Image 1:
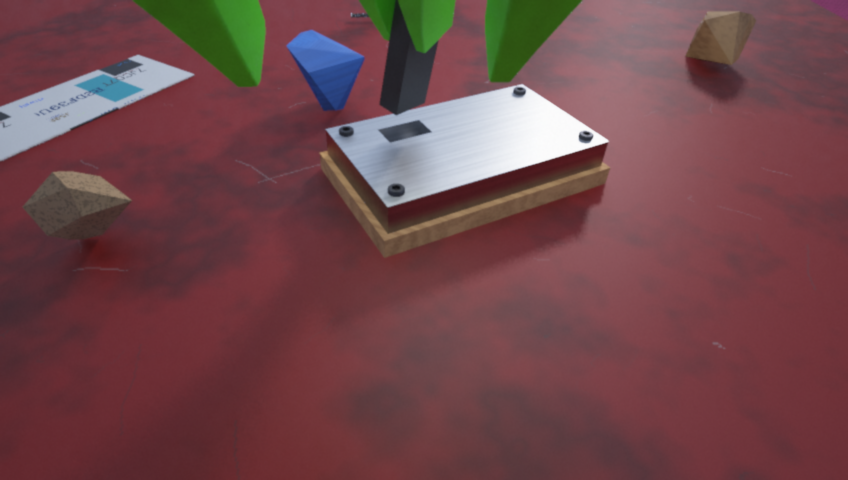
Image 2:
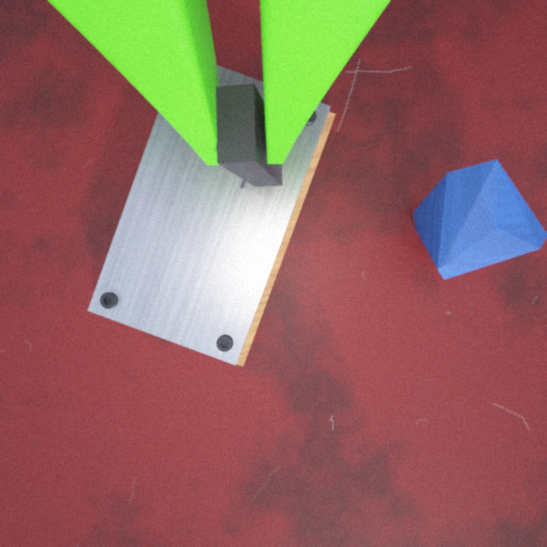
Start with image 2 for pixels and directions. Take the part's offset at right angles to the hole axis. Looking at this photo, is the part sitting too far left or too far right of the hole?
It's sitting too far right.

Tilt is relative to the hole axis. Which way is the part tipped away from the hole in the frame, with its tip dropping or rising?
rising

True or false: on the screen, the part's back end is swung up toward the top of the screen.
False

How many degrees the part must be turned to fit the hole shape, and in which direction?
21.0° clockwise

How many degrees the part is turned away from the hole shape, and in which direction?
21.0° counterclockwise

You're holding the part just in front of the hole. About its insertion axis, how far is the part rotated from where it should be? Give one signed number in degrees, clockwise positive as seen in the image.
-21.0°

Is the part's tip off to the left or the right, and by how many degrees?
The right, 8.3°
